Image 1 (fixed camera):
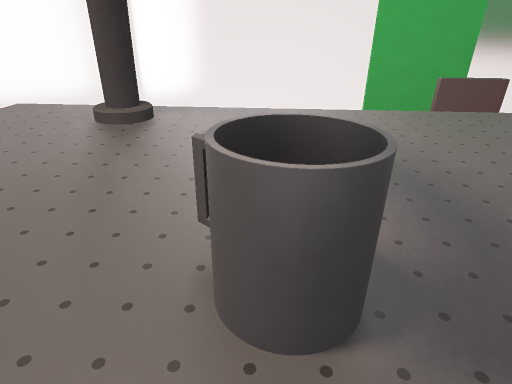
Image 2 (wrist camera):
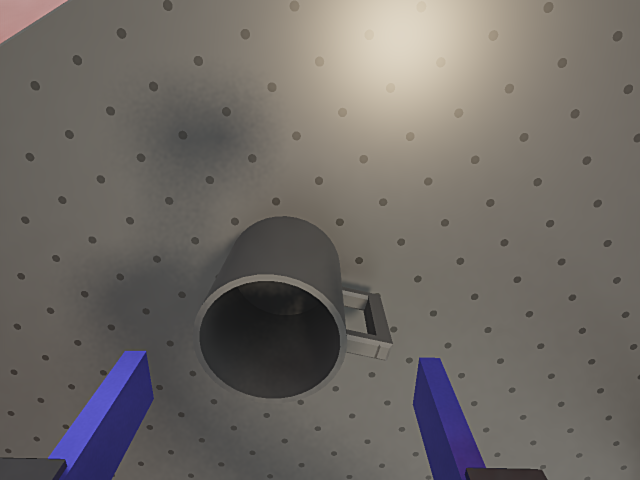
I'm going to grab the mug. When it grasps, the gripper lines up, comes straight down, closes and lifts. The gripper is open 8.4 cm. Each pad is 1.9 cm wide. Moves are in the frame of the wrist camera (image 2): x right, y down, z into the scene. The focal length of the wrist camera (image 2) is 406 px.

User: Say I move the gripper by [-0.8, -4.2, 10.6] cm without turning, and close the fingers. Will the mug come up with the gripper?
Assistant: No.

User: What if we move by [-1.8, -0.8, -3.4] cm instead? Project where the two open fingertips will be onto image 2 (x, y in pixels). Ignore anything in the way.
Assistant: [12, 389] and [372, 397]

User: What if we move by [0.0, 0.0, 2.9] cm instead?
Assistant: [182, 348] and [397, 353]

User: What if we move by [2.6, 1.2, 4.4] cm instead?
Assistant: [256, 368] and [453, 372]

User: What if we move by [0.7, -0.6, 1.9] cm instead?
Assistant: [190, 341] and [421, 346]

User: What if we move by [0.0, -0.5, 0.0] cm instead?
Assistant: [151, 357] and [415, 363]

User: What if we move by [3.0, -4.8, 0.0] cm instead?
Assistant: [245, 223] and [509, 230]

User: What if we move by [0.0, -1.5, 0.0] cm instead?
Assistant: [151, 327] and [415, 333]
